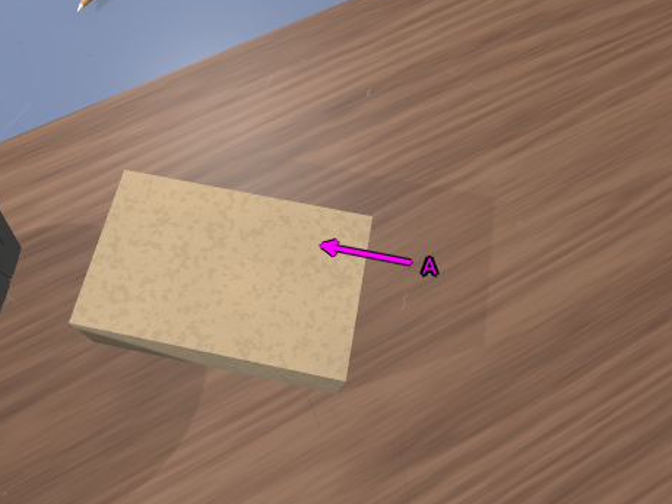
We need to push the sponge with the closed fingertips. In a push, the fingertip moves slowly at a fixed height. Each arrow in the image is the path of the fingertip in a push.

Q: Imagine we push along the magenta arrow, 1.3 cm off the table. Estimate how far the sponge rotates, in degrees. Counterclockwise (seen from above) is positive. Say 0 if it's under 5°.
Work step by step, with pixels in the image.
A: The push goes from (409, 262) to (323, 245).
In the image, it goes mostly left.
The center of mass is at (229, 281).
The push's line passes above the center of mass.
Pushing left, above the center of mass, turns it counterclockwise.
Answer: 8
